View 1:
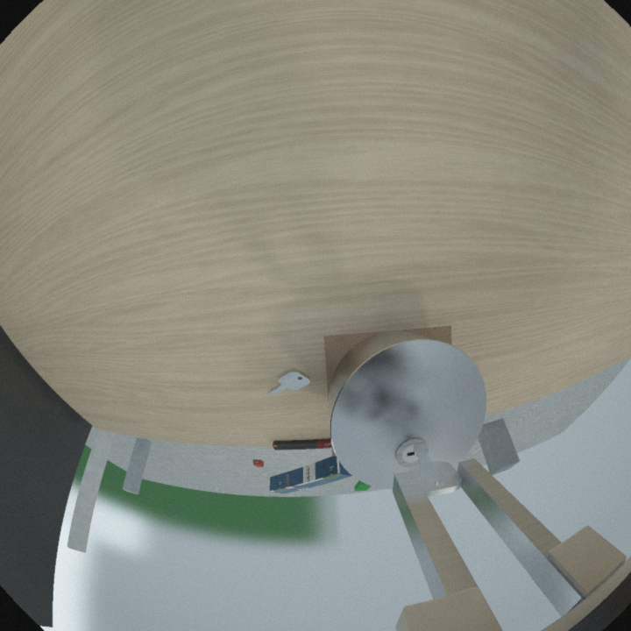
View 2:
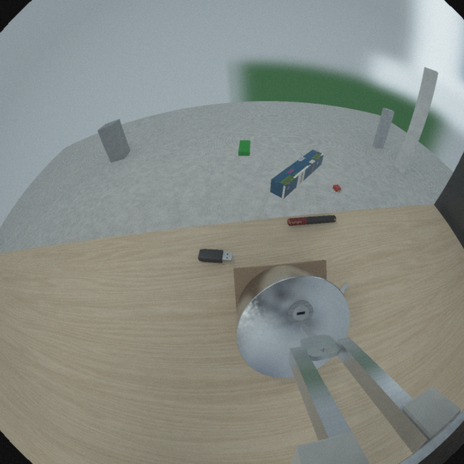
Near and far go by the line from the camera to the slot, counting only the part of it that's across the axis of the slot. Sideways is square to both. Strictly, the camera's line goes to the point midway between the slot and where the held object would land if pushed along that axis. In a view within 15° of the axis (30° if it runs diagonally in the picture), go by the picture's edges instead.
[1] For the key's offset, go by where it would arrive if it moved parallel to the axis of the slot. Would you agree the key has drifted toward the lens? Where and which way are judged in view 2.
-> No
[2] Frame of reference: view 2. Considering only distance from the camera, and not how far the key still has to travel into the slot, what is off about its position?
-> It is too far from the camera
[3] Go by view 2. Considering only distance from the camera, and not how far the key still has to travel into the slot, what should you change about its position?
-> Move it closer to the camera
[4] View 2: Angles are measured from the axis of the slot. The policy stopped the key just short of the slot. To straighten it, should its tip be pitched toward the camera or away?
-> Its tip should be pitched away from the camera.
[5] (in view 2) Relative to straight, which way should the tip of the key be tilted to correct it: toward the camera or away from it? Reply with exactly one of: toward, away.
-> away
